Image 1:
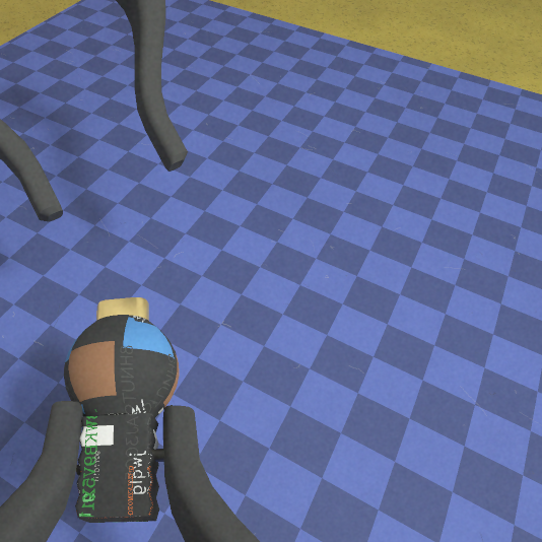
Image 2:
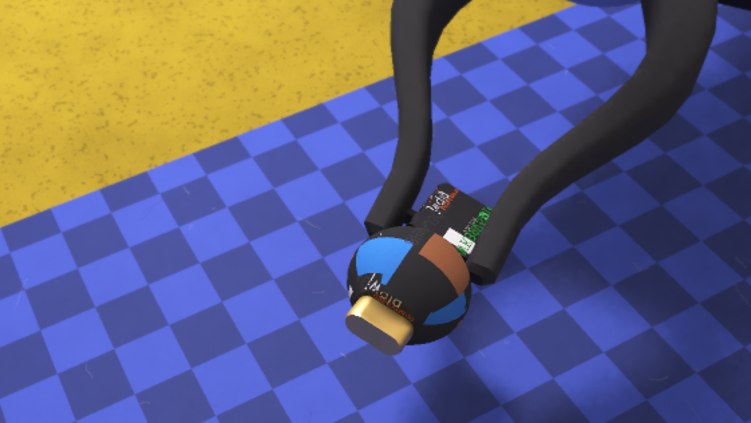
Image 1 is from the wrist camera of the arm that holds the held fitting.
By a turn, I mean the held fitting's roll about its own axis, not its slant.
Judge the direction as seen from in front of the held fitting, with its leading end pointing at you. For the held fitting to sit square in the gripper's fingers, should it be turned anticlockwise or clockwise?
Anticlockwise

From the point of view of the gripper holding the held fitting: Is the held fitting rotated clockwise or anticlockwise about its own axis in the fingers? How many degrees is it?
Anticlockwise, 14°

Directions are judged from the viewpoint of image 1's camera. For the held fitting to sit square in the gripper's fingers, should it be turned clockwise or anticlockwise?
Clockwise

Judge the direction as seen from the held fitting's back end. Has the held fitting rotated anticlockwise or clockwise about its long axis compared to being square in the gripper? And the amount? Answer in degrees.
Anticlockwise, 14°
